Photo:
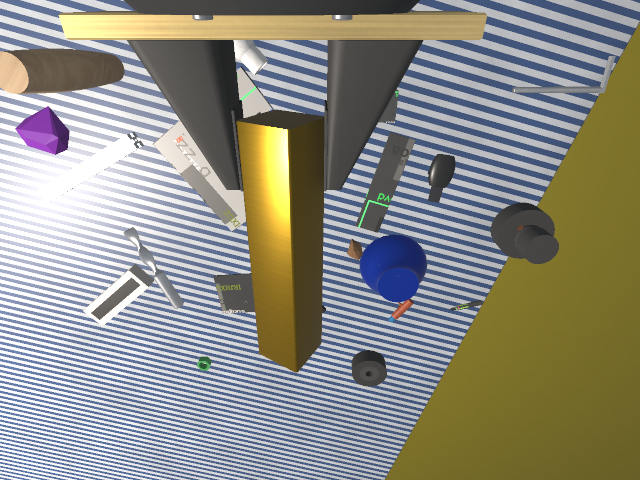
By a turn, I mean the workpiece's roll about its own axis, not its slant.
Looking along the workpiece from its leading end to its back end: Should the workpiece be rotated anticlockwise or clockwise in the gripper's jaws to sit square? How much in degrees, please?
32° clockwise

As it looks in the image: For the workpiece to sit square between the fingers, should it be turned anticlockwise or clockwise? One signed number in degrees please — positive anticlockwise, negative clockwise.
+32
